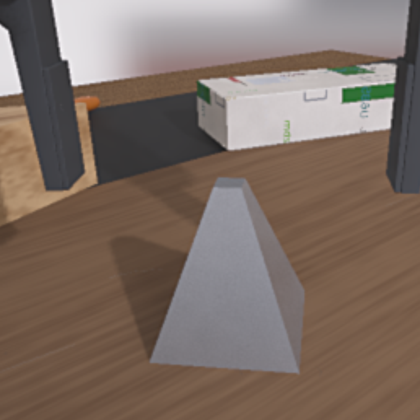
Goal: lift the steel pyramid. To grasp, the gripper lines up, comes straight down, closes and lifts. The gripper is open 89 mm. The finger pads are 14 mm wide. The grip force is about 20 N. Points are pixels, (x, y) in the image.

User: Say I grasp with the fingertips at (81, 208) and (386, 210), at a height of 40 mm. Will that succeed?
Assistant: Yes.
